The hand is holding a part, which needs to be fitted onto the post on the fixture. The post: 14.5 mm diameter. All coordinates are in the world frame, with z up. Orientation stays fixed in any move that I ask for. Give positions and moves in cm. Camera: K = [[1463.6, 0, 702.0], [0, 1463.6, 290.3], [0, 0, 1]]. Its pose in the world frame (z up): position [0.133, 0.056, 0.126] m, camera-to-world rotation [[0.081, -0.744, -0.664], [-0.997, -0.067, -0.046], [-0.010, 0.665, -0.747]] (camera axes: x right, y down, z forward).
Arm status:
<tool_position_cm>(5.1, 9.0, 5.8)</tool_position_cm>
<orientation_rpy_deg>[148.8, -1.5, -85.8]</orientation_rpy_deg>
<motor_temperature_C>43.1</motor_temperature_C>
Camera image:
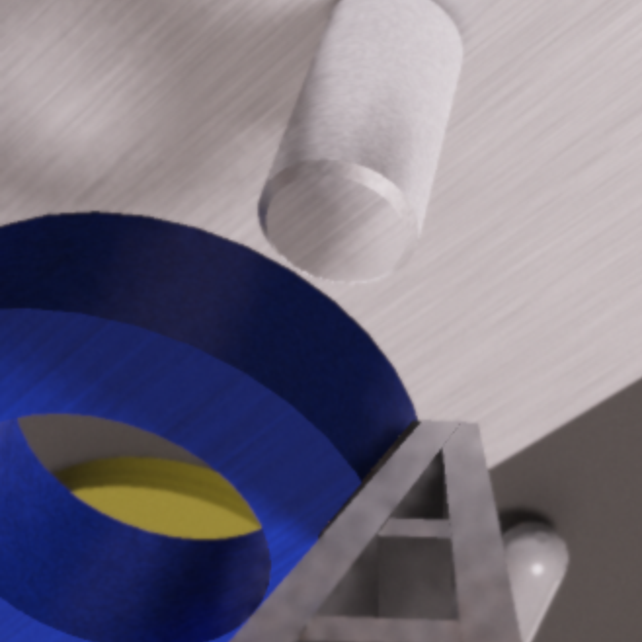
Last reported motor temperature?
43.1 C

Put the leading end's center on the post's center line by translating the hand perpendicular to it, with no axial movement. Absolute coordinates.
(4.7, 8.4, 5.8)
